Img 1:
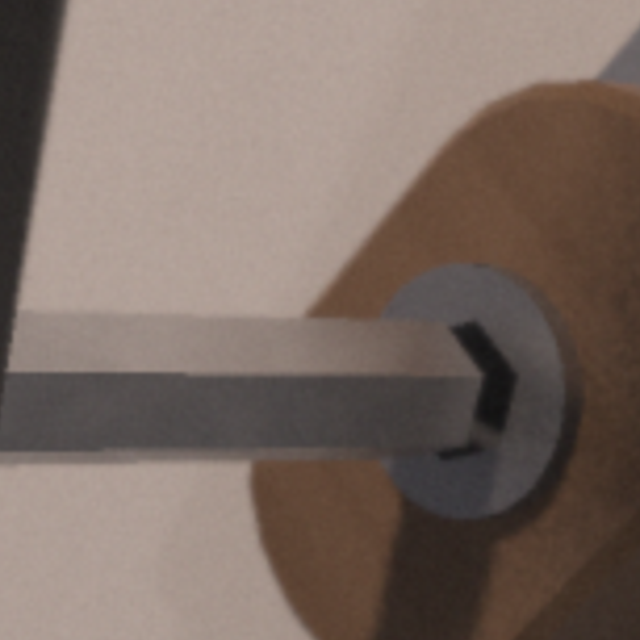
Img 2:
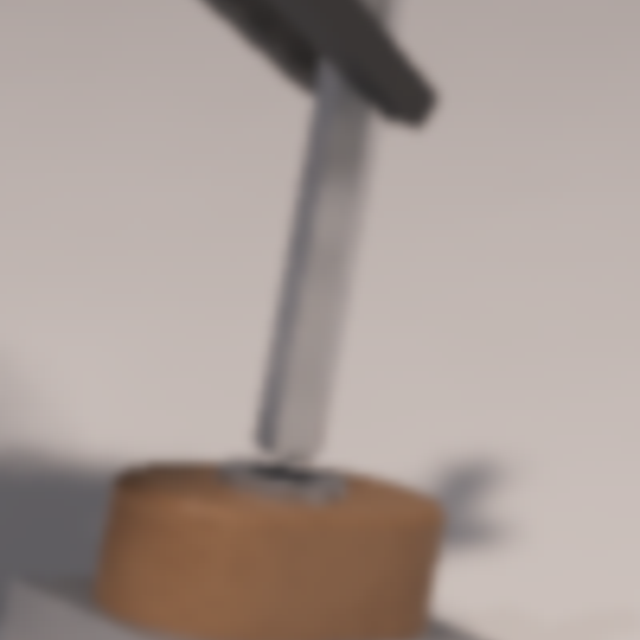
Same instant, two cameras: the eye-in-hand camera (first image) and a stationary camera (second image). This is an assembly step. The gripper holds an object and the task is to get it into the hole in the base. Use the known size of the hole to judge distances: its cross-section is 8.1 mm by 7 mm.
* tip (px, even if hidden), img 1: [432, 390]
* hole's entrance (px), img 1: [459, 390]
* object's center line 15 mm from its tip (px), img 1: [233, 389]
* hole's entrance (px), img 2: [282, 473]
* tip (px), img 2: [286, 453]
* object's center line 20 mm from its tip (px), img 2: [320, 266]
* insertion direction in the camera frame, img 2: [-0.17, 0.98, -0.06]
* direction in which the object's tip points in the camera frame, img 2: [-0.17, 0.98, -0.06]
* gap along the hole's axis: 2.2 mm
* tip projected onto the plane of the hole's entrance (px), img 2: [282, 474]
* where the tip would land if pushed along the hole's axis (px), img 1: [458, 390]
